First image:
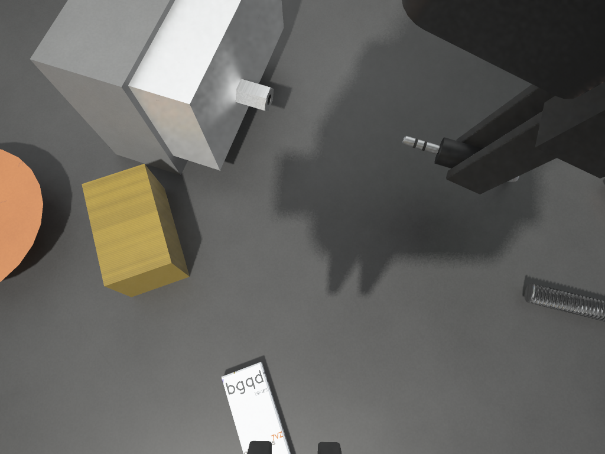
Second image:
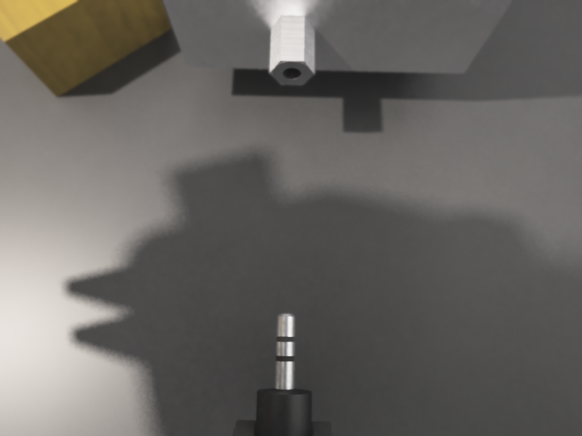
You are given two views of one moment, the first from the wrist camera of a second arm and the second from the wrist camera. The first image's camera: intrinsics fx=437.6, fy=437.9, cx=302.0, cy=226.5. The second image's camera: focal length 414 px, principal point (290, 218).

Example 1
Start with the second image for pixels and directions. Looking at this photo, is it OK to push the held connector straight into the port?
Yes. It's lined up and straight, so slide it straight in.
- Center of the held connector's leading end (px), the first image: (403, 139)
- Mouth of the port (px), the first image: (269, 99)
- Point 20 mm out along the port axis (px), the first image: (317, 113)
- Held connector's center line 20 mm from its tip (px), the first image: (455, 155)
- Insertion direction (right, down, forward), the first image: [-0.94, -0.31, 0.12]
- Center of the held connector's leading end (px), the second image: (286, 314)
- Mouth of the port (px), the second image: (291, 73)
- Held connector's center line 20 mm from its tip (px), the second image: (283, 426)
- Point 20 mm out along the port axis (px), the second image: (290, 152)
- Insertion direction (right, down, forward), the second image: [0.02, -0.96, 0.28]
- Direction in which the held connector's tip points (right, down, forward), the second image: [0.02, -0.96, 0.28]
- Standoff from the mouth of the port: 54.6 mm
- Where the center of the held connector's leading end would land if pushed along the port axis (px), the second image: (291, 73)
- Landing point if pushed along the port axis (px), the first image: (269, 100)
